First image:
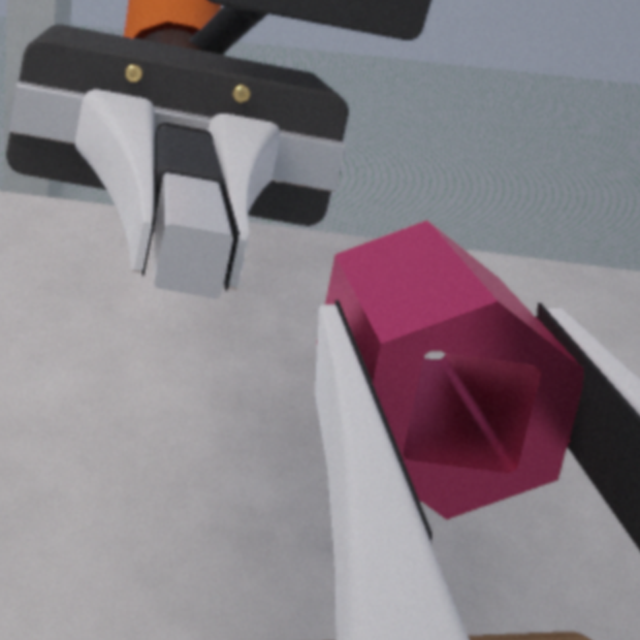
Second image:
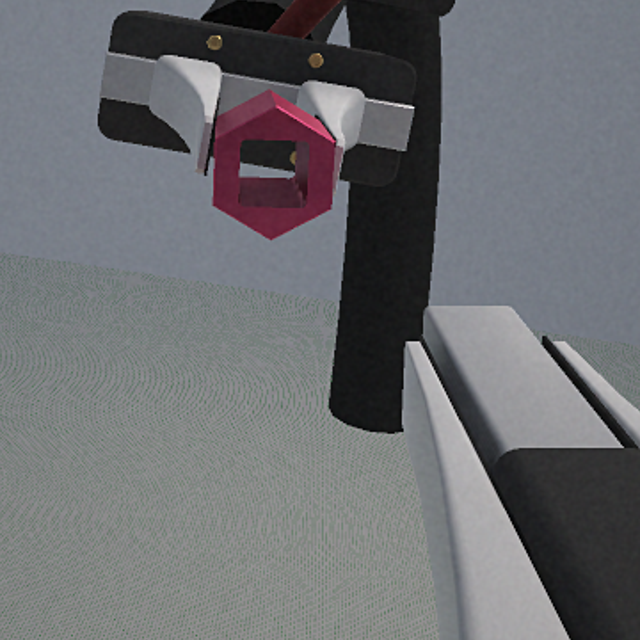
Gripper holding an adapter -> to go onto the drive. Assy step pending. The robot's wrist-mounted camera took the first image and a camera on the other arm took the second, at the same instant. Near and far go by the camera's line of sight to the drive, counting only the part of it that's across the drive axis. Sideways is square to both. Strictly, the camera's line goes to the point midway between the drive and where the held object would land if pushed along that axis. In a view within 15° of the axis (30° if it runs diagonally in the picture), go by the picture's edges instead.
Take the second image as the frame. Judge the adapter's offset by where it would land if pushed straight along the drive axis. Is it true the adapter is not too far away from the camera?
Yes
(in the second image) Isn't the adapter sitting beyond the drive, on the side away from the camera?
No
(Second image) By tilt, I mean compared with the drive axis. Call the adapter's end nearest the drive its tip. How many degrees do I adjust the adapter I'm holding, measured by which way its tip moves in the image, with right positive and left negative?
-2°
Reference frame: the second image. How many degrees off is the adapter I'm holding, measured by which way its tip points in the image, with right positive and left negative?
2°
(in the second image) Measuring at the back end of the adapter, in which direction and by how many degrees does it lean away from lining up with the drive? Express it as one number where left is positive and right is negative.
+2°
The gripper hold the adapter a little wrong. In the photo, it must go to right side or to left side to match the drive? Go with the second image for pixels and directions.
Right side
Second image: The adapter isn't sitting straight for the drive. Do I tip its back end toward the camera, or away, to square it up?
Toward
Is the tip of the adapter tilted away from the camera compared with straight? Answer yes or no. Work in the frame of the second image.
no
